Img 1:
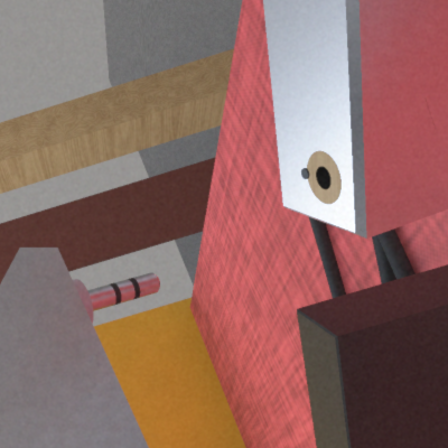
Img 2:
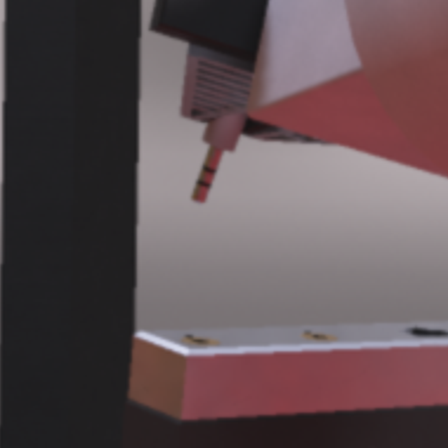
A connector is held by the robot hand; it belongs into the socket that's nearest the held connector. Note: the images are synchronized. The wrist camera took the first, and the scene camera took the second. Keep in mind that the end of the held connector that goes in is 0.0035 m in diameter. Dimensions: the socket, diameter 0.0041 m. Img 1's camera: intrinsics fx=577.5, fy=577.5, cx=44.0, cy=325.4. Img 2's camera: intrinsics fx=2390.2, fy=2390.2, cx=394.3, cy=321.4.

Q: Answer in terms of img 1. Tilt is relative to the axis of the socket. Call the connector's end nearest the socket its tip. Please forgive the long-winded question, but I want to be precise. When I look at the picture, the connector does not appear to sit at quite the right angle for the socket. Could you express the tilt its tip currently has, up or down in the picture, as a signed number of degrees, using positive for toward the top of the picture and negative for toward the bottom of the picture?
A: -4°
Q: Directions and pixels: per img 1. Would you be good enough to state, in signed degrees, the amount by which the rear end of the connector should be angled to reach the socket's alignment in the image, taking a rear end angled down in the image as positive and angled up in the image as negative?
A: +4°
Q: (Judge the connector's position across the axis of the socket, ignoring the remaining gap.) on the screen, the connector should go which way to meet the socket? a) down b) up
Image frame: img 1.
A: b
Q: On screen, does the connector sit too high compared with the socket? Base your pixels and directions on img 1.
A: No
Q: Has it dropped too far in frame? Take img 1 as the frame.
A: Yes
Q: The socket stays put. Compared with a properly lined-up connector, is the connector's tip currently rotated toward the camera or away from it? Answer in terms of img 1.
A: The tip is rotated 15° away from the camera.
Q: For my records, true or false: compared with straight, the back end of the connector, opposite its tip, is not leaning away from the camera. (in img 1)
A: True
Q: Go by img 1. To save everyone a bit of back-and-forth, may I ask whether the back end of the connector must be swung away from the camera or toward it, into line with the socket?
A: Away
